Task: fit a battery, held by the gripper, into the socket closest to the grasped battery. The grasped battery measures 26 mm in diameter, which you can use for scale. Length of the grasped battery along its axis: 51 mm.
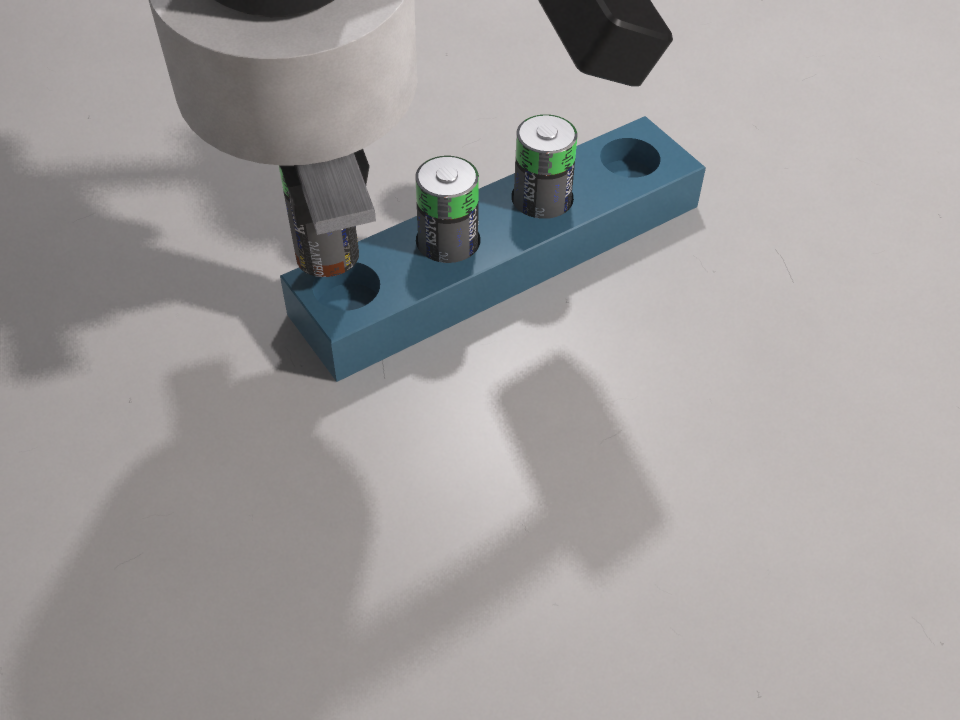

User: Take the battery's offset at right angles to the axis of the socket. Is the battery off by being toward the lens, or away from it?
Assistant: Away from the lens, 7.4 mm.

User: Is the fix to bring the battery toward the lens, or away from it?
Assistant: Toward the lens, 7.4 mm.

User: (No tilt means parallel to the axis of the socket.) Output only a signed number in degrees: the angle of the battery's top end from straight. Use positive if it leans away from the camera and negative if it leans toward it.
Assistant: 5

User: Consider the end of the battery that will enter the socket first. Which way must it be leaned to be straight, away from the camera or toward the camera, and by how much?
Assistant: Away from the camera, 5°

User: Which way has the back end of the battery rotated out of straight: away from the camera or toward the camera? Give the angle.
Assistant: Away from the camera, 5°

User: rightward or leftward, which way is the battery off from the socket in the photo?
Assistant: leftward

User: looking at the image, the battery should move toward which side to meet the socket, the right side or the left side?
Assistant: the right side

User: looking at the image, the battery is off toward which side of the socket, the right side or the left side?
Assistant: the left side
